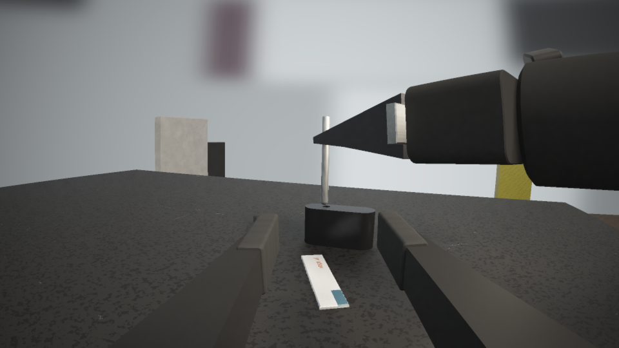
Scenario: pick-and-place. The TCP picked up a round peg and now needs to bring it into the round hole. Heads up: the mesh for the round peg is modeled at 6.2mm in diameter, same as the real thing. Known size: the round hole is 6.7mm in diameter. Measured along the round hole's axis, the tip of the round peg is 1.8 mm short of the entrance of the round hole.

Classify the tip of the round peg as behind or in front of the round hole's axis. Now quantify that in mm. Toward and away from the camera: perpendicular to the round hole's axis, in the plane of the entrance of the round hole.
Can't tell exactly from this view: somewhere between 7.0 mm in front and 9.0 mm behind. A closer look or another angle would help.

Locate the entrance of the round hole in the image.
(326, 206)

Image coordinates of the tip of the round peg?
(324, 204)

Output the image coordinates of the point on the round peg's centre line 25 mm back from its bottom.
(325, 175)

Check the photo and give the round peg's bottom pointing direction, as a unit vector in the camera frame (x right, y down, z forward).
[-0.02, 0.99, 0.12]

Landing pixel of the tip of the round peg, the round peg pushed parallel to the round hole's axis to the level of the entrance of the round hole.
(324, 206)
